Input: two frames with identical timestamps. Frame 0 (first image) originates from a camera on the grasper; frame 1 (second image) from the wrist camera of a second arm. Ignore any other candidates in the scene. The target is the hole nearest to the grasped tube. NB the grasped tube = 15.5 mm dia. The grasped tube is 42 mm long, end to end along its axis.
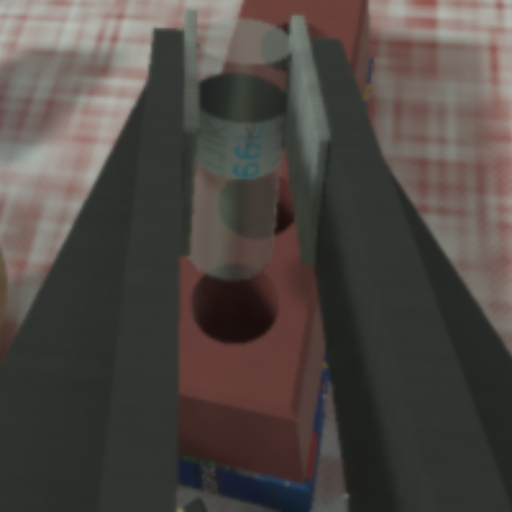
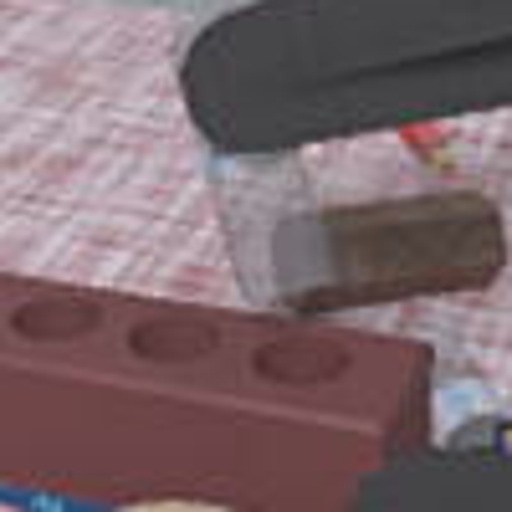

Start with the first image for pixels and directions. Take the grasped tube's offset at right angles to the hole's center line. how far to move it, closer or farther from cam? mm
closer, 1.6 mm
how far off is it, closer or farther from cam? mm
farther, 1.6 mm
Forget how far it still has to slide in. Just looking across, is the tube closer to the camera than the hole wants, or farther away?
farther away
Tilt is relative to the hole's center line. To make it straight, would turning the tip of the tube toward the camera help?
No
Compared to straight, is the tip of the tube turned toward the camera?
Yes
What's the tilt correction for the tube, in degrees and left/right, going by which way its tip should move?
11° right
